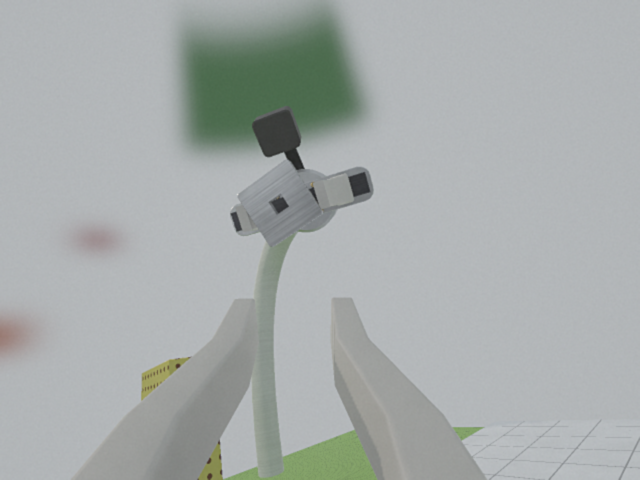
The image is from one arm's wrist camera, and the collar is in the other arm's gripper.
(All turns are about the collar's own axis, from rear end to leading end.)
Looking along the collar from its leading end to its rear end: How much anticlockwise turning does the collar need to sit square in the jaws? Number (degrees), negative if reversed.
-17.4
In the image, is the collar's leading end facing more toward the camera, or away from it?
Toward
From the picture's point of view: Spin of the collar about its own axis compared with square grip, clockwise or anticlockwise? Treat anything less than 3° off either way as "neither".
Anticlockwise
